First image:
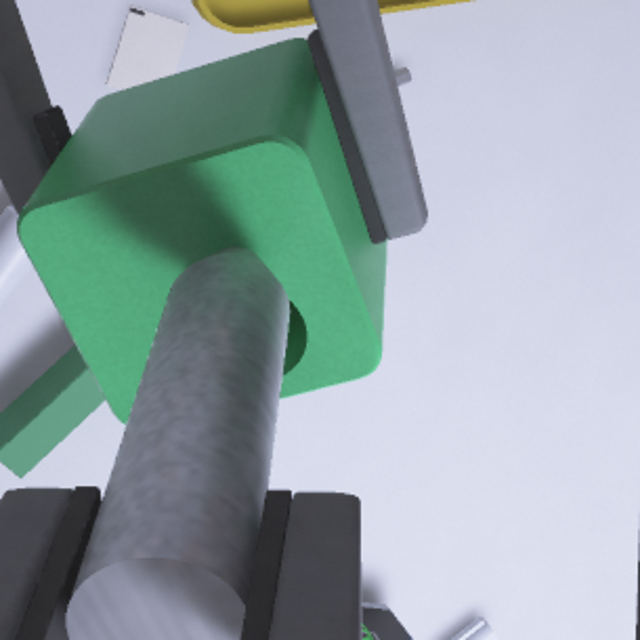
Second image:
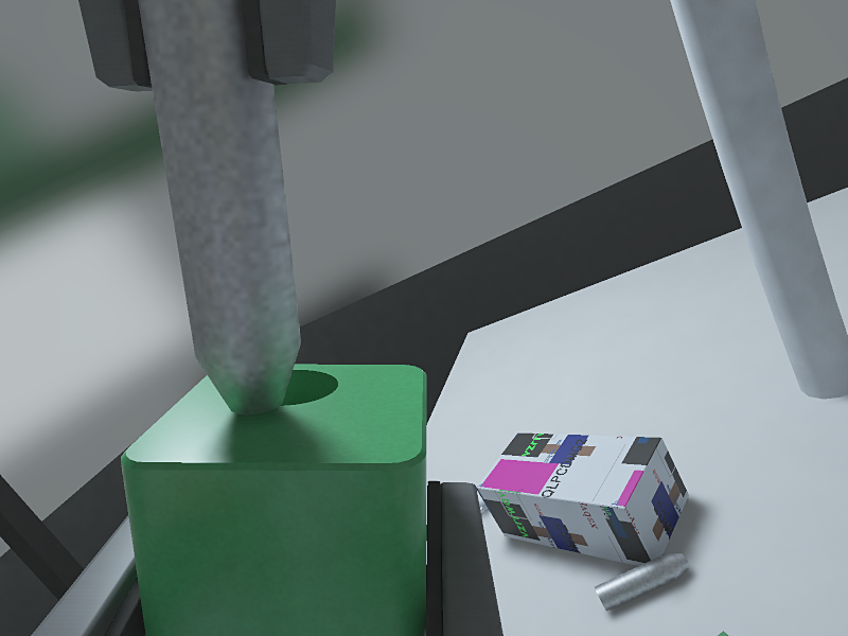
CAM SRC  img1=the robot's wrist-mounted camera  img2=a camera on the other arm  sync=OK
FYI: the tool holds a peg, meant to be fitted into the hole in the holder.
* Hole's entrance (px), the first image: [246, 334]
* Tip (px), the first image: [236, 274]
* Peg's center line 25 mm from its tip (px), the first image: [213, 380]
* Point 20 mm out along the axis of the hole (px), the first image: [224, 425]
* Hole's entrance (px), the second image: [289, 386]
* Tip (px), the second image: [256, 403]
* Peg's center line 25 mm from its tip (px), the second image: [236, 246]
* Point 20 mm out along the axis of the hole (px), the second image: [282, 274]
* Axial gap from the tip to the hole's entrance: 1 mm
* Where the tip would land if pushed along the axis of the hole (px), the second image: [257, 410]
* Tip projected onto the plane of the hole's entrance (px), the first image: [237, 269]

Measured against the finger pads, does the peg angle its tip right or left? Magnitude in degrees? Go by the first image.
2.2 degrees left

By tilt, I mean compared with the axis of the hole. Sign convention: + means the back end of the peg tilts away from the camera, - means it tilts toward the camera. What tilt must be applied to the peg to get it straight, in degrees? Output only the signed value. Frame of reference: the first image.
+2.4

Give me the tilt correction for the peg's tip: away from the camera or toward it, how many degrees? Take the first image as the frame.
Toward the camera, 2.4°

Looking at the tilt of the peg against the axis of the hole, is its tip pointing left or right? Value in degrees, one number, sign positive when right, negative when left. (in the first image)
-1.6

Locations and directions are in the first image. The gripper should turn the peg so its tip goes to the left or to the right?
So the tip goes to the right.

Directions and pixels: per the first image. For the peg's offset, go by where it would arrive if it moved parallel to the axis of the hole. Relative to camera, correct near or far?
Far

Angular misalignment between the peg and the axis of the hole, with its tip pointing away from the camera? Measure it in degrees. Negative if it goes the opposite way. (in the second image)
0.3
